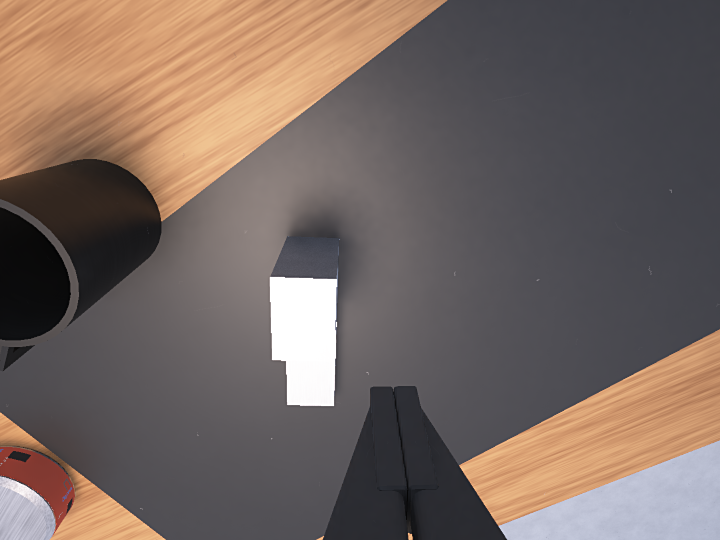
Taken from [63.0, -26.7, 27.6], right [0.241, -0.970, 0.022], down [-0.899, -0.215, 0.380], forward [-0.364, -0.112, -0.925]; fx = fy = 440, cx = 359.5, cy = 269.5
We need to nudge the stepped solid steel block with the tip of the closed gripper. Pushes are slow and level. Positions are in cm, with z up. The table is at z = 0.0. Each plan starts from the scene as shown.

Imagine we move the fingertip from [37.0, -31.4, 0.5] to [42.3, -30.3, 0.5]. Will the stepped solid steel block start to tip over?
No.

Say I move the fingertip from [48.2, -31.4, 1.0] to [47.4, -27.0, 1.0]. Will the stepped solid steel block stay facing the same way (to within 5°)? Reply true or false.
false

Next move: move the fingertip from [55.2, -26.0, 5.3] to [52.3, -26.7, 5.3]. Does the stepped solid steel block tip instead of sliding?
No

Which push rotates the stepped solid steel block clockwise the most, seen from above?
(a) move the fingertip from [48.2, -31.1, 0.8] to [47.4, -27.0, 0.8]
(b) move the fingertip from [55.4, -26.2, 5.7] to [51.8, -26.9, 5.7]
(a)

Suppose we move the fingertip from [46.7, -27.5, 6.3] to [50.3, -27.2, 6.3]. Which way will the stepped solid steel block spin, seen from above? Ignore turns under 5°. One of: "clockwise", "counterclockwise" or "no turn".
no turn

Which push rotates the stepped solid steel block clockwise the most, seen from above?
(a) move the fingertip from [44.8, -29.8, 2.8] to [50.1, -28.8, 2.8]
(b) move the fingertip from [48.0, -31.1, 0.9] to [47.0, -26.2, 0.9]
(b)
